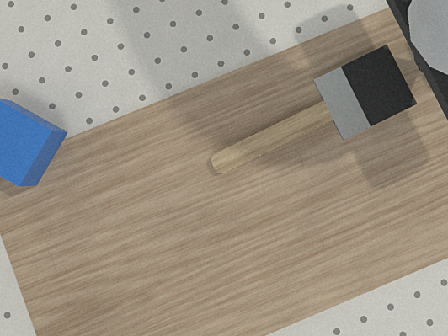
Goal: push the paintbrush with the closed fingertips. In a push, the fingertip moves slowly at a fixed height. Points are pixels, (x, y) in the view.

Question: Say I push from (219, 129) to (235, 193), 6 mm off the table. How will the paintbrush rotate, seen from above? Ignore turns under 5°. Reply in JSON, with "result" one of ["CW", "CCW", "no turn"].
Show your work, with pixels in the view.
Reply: In the view, it goes mostly down.
The center of mass is at (331, 108).
The push's line passes left of the center of mass.
Pushing down, left of the center of mass, turns it counterclockwise.
Answer: {"result": "CCW"}
